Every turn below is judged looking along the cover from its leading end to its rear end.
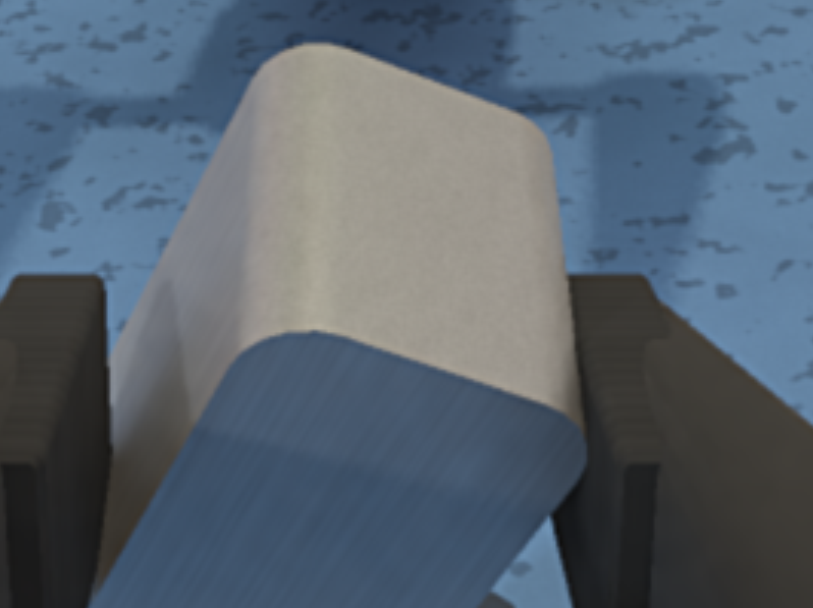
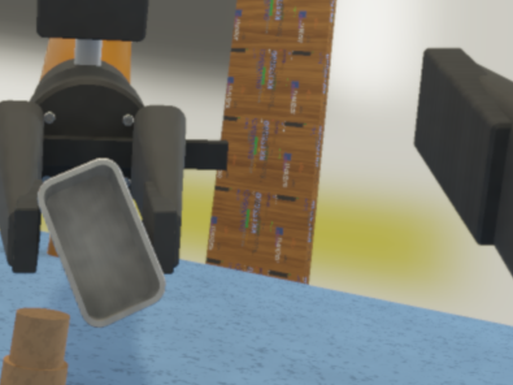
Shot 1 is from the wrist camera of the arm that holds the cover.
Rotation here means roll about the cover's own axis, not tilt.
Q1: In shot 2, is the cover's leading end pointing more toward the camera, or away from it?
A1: toward
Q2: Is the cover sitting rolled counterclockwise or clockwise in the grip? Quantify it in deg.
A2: counterclockwise, 24°
